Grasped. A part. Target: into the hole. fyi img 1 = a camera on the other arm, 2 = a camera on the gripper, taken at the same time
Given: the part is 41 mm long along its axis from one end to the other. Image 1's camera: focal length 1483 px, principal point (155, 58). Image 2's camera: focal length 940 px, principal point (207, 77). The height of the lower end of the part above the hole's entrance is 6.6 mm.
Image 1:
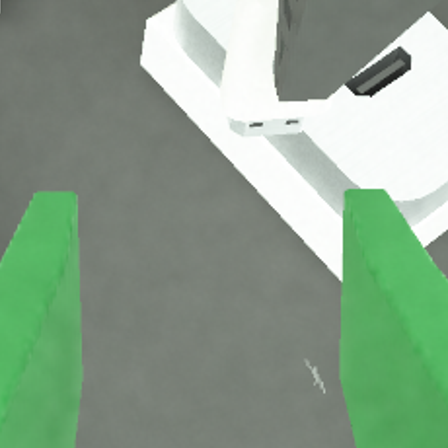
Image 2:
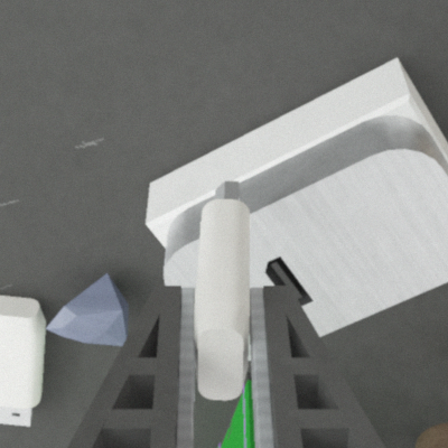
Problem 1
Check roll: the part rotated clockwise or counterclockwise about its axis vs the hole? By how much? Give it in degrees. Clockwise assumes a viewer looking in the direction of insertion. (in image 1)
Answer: clockwise, 32°
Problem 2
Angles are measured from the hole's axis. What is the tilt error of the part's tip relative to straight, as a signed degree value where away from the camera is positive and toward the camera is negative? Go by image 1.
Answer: +3°
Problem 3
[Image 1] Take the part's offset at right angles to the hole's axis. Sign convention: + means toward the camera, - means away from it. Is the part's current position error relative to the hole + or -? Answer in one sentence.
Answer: The error is +.
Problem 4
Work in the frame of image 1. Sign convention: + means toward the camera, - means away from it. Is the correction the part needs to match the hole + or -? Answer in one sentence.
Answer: The correction is -.
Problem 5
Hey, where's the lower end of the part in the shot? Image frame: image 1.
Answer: (268, 124)
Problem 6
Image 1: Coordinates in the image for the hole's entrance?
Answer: (381, 73)
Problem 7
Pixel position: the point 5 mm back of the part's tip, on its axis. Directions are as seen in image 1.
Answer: (272, 109)
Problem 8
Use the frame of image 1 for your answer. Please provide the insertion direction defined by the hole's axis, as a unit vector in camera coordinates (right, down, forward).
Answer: [-0.09, 0.56, 0.82]
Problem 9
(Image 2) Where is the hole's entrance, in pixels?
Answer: (287, 283)
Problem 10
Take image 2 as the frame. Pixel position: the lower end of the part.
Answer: (226, 210)
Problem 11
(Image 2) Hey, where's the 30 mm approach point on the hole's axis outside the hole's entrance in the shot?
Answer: (297, 395)
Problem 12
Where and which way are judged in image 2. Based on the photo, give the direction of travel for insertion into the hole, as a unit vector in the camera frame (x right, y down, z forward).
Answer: [0.01, -0.49, 0.87]
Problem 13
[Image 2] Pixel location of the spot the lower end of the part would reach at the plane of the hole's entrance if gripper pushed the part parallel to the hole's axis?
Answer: (226, 190)
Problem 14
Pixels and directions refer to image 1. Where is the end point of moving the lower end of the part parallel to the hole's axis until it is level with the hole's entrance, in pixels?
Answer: (263, 143)
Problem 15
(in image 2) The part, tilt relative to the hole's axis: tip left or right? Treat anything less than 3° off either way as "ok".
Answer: ok
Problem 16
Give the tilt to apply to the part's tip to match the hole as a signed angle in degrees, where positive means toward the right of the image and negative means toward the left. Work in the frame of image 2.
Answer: -2°
